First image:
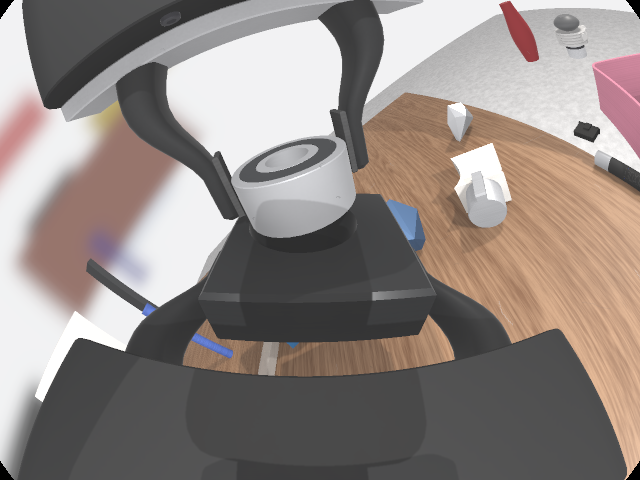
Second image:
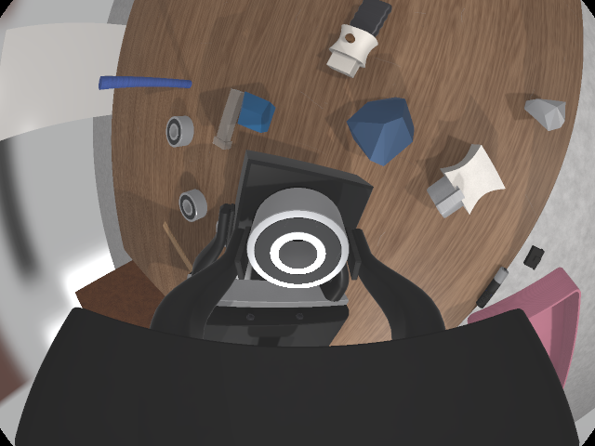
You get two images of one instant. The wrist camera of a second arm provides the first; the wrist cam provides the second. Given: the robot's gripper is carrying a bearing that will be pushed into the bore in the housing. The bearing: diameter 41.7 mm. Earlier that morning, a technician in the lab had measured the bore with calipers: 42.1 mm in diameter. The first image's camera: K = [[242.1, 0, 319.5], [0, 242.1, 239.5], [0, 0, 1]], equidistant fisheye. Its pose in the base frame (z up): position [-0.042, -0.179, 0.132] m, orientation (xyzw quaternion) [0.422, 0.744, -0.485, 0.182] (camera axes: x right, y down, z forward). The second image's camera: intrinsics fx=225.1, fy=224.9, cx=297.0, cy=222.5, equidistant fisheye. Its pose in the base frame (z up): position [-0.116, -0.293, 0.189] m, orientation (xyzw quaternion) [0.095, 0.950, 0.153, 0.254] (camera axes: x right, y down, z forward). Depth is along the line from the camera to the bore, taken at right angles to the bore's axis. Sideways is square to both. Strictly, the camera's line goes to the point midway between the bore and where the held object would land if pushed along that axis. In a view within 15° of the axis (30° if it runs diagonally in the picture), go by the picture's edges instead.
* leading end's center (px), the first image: (301, 201)
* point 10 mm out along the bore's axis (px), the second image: (298, 236)
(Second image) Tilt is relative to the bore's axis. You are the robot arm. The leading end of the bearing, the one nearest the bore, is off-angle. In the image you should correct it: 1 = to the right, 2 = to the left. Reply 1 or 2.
2
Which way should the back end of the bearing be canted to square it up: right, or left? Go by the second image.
It should be canted right.
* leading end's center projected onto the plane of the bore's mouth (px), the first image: (302, 217)
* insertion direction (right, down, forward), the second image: [-0.26, -0.50, 0.83]
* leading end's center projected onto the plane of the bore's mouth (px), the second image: (294, 221)
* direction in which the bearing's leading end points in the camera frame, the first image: [0.25, 0.74, 0.62]
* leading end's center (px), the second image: (298, 228)
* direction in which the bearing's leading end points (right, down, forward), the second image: [0.00, -0.54, 0.84]
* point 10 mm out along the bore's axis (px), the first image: (301, 197)
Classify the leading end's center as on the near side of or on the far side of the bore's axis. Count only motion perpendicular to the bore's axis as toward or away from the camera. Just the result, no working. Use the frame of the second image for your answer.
near side
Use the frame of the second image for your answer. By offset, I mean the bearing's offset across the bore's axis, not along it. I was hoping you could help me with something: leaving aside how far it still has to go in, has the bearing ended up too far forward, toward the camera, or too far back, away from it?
forward
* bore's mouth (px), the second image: (293, 225)
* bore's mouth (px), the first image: (302, 220)
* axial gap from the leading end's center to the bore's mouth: 7.0 mm
